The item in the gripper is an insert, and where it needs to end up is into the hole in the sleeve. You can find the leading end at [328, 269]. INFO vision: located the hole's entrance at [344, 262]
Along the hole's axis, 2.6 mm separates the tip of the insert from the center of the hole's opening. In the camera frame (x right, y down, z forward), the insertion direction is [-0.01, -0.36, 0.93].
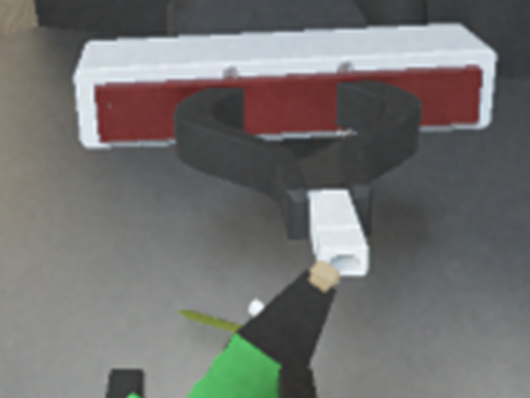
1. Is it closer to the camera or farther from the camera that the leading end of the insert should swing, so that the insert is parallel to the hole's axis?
Closer
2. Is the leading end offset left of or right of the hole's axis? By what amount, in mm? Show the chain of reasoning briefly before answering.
Leading end at [328, 269], hole at [344, 262]
Gap along the axis ≈ 2.6 mm
Pushed straight in, it lands at [326, 262]
Its miss has a component of 16.9 px left
Scale that way ≈ 5.11 px/mm
Offset = 16.9 / 5.11 = 3.3 mm
So: Left, 3.3 mm
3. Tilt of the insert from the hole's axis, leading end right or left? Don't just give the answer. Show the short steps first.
Leading end at [328, 269]
30 mm back along its center line: [275, 347]
If it were straight, that would be at [354, 373]
The difference has a component of 69.4 px left
At about 6.26 px/mm, that's 69.4 / 6.26 = 11.1 mm
Its tail end leans asin(11.1 / 30) = 22° that way, so its leading end points right
So: Right
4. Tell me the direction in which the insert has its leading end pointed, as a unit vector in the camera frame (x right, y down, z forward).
[0.40, -0.23, 0.89]
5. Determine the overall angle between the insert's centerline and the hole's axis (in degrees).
25 deg
